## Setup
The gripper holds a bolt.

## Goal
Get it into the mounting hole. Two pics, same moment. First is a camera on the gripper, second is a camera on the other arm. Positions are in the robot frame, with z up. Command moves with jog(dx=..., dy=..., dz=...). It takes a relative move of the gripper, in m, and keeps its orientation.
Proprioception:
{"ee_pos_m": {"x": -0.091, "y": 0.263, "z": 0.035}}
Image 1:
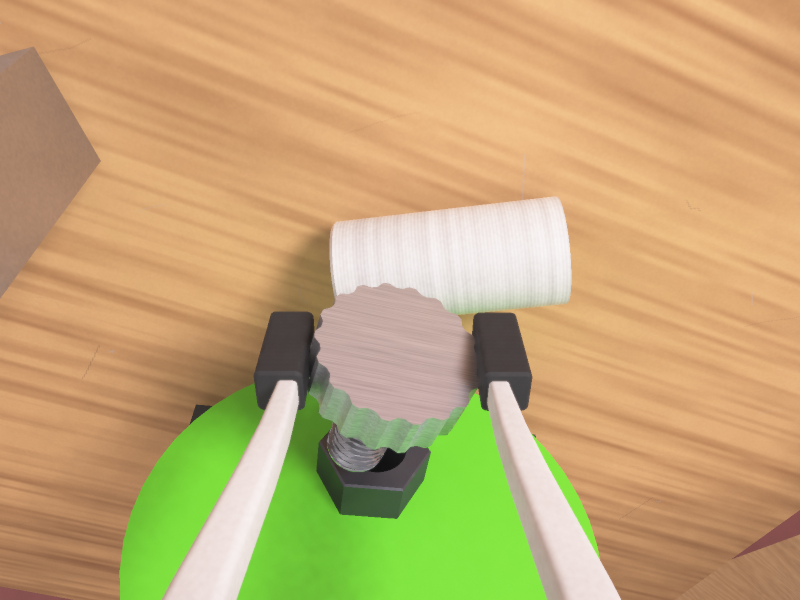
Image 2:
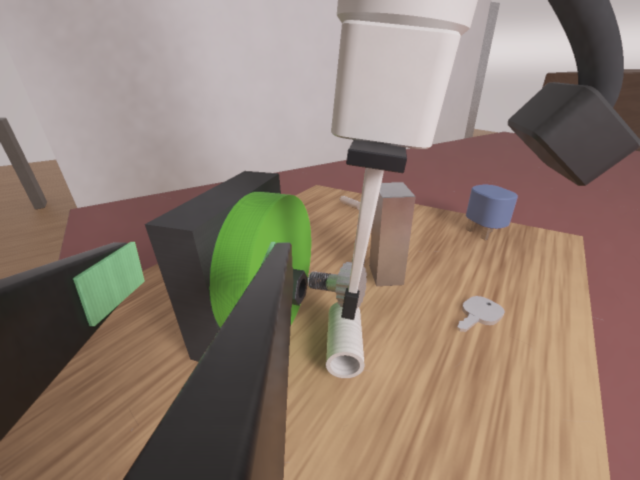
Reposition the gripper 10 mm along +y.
jog(dx=0.000, dy=0.010, dz=0.000)
